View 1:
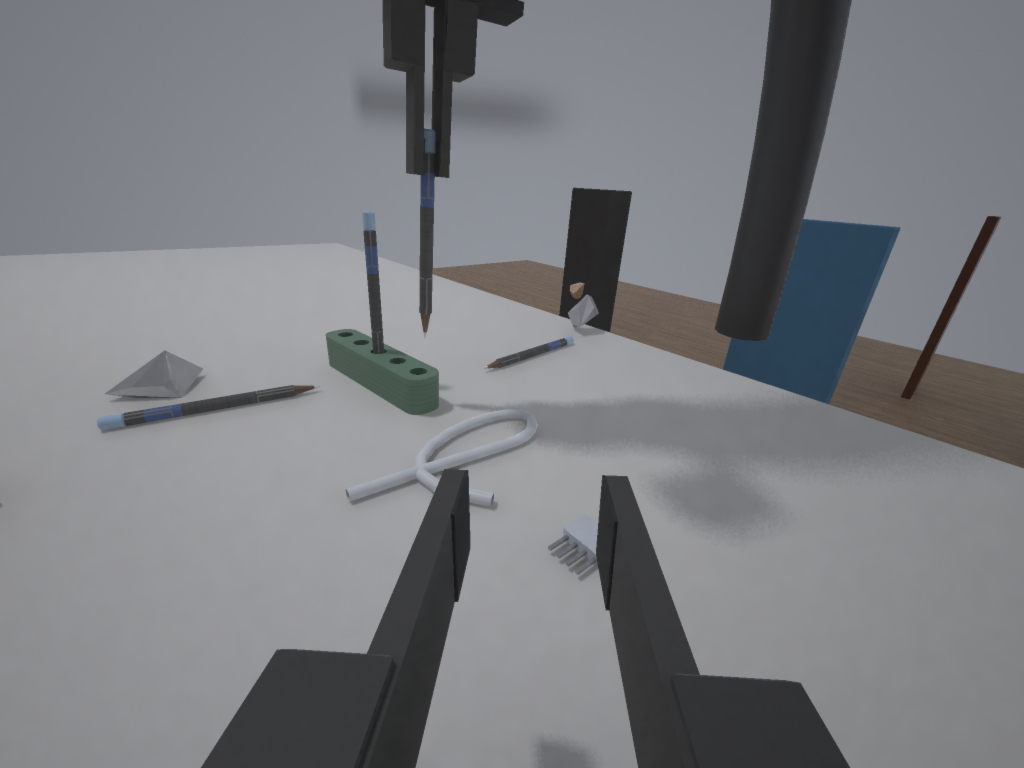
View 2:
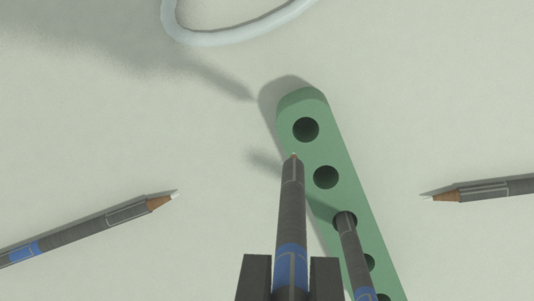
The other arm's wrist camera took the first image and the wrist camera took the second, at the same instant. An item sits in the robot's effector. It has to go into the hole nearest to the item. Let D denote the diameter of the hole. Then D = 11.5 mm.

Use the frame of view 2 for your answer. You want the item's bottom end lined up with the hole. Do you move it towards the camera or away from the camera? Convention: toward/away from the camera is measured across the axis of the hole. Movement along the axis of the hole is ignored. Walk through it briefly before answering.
View 2: leading end at (293, 153), hole at (305, 129)
View 1: leading end at (425, 338), hole at (418, 371)
Let g be the gap along the axis, d the offset away from view 2's camera, and s the offset to the right in view 2
s ≈ -6.1 mm
In view 2 it looks 8.0 mm out along the axis: 0.29 g + 0.96 d + 0.05 s = 8.0
In view 1 it looks 21.2 mm out along the axis: 0.92 g + 0.37 d - 0.14 s = 21.2
Solving: g = 21.2 mm, d = 2.2 mm
So: Towards
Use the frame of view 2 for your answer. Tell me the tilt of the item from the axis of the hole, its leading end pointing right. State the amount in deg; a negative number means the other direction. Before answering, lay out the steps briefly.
Leading end at (293, 153)
50 mm back along its center line: (292, 207)
If it were straight, that would be at (298, 209)
The difference has a component of 5.9 px left
At about 3.43 px/mm, that's 5.9 / 3.43 = 1.7 mm
Its back end leans asin(1.7 / 50) = 2° that way, so its leading end points right
So: +2
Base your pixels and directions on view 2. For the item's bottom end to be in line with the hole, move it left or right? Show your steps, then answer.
Leading end at (293, 153), hole at (305, 129)
Gap along the axis ≈ 21.2 mm
Pushed straight in, it lands at (292, 136)
Its miss has a component of 14.2 px left
Scale that way ≈ 2.35 px/mm
Offset = 14.2 / 2.35 = 6.0 mm
So: Right
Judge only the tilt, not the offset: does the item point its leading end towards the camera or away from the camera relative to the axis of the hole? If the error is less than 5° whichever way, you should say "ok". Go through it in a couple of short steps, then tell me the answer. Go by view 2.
Leading end at (293, 153)
50 mm back along its center line: (292, 207)
If it were straight, that would be at (298, 209)
The difference has a component of 3.4 px towards the camera
At about 3.12 px/mm, that's 3.4 / 3.12 = 1.1 mm
Its back end leans asin(1.1 / 50) = 1° that way, so its leading end points away from the camera
So: ok
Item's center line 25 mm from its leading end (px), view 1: (425, 299)
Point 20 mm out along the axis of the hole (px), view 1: (417, 342)
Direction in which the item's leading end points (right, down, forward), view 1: [-0.10, 0.90, 0.42]
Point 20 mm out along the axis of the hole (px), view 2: (308, 144)
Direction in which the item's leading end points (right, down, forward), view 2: [0.06, -0.31, 0.95]
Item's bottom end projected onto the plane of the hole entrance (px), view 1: (425, 368)
